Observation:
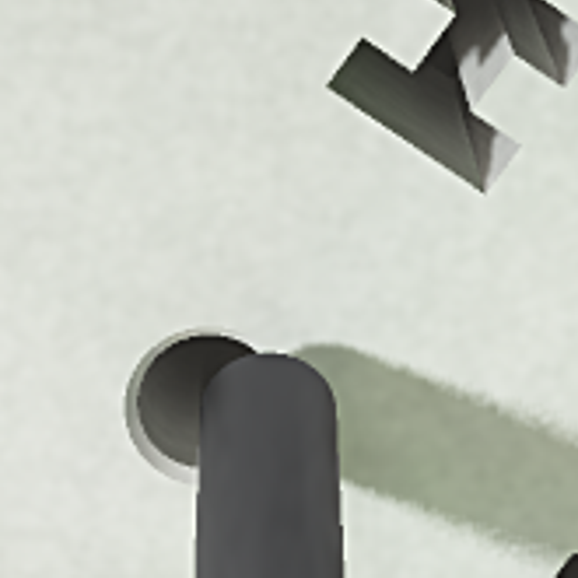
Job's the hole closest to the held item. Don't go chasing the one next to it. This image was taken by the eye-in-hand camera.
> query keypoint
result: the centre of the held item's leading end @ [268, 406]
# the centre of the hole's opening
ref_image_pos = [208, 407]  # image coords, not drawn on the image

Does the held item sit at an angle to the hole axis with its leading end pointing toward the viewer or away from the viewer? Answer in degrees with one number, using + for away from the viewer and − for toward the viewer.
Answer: -6.9
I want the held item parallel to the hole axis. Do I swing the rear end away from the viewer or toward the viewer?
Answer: Toward
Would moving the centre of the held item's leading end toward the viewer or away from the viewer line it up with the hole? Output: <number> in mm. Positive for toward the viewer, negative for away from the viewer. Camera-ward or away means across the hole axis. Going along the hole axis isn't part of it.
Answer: -0.6
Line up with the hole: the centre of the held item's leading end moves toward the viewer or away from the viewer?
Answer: Away
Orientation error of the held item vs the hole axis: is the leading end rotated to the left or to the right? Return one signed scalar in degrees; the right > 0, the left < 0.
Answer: 1.2
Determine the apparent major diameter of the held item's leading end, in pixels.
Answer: 109 px
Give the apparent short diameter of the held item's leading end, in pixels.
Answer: 96 px
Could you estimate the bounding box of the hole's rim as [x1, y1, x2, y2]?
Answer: [137, 339, 280, 474]
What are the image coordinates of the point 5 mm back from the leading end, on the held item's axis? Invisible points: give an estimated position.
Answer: [268, 479]
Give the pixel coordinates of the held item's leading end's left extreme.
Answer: [214, 407]
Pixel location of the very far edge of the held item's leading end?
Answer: [269, 454]
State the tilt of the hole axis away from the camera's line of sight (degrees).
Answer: 23.1°
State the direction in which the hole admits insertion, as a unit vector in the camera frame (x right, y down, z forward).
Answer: [-0.03, -0.17, 0.98]
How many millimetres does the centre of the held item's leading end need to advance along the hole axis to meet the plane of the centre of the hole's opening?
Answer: 1.6 mm
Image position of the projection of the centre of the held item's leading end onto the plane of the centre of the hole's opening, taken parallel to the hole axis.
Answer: [267, 389]
